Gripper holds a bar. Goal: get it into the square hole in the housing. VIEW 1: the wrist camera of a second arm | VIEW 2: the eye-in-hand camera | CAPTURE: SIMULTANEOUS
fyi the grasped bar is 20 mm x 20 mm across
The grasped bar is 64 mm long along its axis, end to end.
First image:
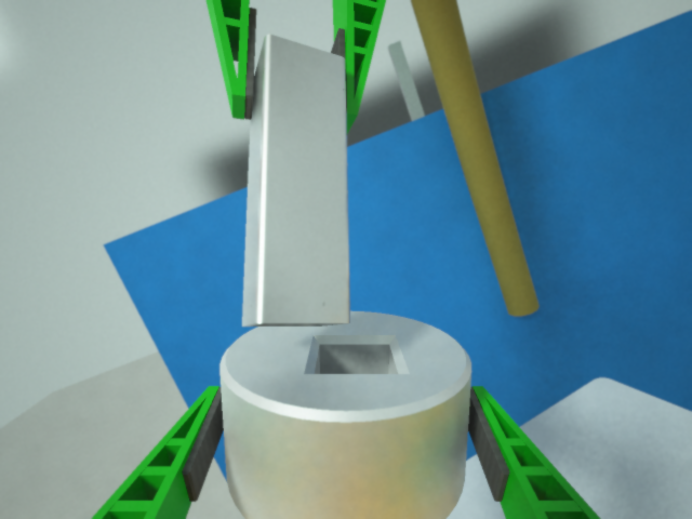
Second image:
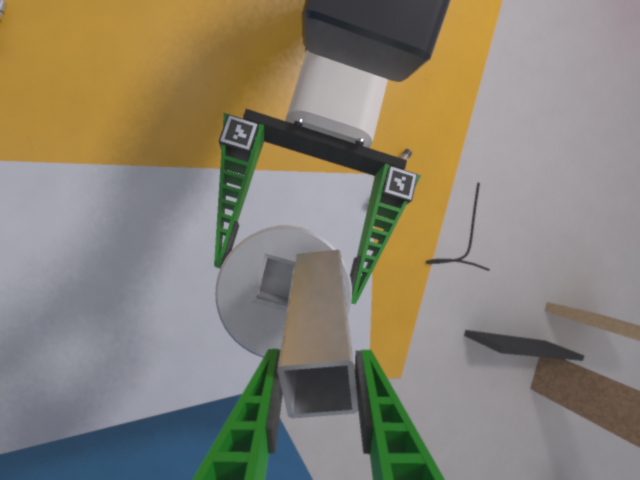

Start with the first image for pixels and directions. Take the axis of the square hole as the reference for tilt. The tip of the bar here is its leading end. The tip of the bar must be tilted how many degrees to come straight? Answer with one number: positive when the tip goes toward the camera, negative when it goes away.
-21°
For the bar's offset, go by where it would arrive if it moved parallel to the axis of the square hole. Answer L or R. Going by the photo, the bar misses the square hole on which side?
L
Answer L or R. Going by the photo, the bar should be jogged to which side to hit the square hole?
R
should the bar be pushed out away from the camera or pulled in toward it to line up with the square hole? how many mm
pushed out away from the camera, 11.6 mm
